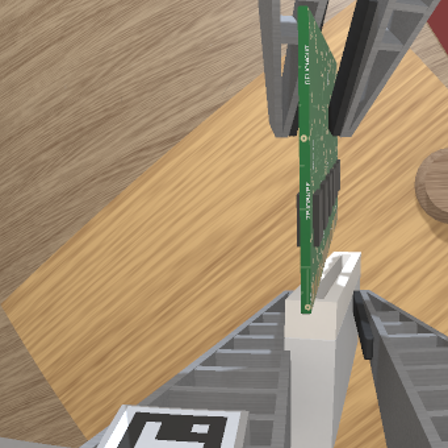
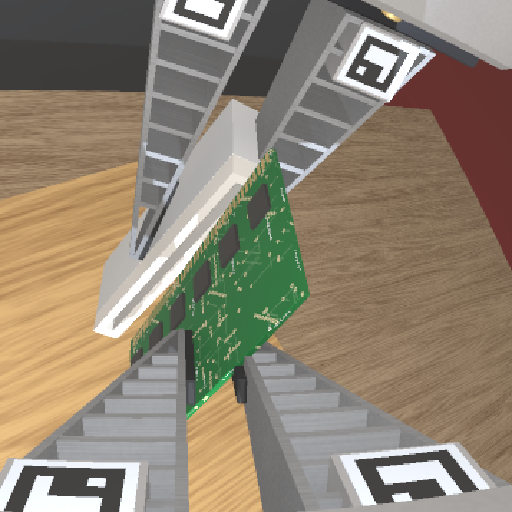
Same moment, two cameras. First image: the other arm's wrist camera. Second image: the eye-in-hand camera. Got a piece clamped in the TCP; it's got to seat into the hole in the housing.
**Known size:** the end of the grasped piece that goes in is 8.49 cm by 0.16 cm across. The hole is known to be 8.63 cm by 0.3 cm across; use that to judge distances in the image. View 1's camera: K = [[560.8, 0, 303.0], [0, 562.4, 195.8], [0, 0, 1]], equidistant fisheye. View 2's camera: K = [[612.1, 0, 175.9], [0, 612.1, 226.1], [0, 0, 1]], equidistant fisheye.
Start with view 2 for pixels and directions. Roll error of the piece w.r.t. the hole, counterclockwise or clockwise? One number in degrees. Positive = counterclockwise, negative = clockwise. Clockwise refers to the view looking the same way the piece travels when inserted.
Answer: 2
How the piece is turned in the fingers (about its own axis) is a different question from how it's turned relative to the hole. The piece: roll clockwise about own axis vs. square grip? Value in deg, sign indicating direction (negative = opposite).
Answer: 27
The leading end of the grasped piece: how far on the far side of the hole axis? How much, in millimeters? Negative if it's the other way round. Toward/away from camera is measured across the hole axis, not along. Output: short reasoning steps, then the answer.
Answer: View 2: leading end at (192,259), hole at (164,271)
View 1: leading end at (325,251), hole at (334,268)
Let g be the gap along the axis, d the offset away from view 2's camera, and s the offset to the right in view 2
s ≈ 8.1 mm
In view 2 it looks -4.0 mm out along the axis: 0.8 g + 0.6 d - 0.02 s = -4.0
In view 1 it looks 3.9 mm out along the axis: 0.99 g + 0.12 d - 0.05 s = 3.9
Solving: g = 6.1 mm, d = -14.5 mm
Final answer: -14.5
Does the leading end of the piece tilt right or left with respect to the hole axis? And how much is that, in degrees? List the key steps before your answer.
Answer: Leading end at (192,259)
30 mm back along its center line: (197,345)
If it were straight, that would be at (187,352)
The difference has a component of 8.7 px right
At about 3.99 px/mm, that's 8.7 / 3.99 = 2.2 mm
Its rear end leans asin(2.2 / 30) = 4° that way, so its leading end points left
Final answer: left, 4°
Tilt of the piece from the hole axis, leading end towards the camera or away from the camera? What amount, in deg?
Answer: away, 7°
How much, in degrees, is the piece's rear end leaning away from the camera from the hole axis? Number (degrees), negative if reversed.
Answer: -7
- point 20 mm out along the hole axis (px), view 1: (336,191)
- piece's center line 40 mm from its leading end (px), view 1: (324,76)
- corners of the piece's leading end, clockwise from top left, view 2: (265,152), (271,155), (137,338), (132,337)
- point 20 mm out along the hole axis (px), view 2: (159,326)
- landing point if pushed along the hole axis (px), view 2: (193,243)
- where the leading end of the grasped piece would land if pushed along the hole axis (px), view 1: (324,277)
